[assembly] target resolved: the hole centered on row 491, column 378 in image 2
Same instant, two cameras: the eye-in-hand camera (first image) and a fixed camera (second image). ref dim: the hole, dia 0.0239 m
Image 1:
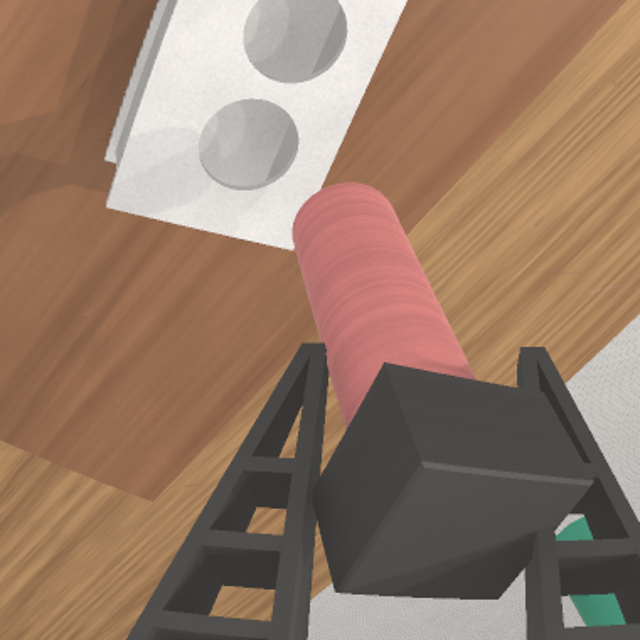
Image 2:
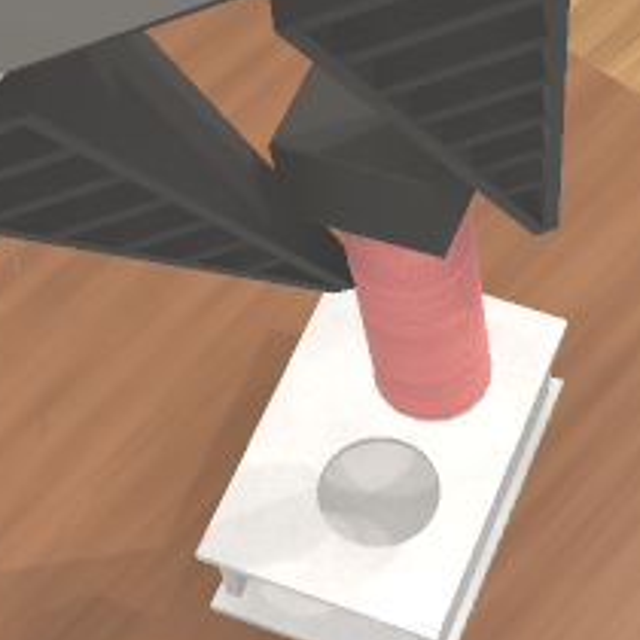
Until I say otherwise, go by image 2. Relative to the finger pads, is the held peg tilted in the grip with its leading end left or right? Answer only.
Left

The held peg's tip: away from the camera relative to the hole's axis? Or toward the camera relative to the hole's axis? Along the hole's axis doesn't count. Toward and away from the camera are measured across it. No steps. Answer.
Away

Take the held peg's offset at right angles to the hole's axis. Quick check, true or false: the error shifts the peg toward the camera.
False

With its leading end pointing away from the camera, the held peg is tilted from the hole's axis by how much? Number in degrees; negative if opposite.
-1

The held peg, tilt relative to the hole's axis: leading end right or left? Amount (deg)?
4 degrees right

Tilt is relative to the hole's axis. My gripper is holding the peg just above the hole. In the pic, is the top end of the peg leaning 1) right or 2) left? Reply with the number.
2
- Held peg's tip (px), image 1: [344, 229]
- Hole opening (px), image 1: [249, 145]
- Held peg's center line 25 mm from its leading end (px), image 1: [373, 306]
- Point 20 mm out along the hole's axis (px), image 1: [264, 187]
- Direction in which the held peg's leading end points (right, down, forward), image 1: [-0.27, -0.48, 0.83]
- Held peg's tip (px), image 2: [433, 369]
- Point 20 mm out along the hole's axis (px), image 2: [373, 442]
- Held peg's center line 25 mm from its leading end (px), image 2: [418, 291]
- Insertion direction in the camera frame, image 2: [0.04, 0.52, 0.85]
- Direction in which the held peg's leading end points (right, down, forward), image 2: [0.11, 0.53, 0.84]
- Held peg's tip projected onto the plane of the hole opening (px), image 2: [437, 480]
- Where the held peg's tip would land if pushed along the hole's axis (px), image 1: [296, 133]

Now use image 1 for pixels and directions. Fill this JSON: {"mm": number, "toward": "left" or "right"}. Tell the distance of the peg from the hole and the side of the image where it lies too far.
{"mm": 11.4, "toward": "right"}
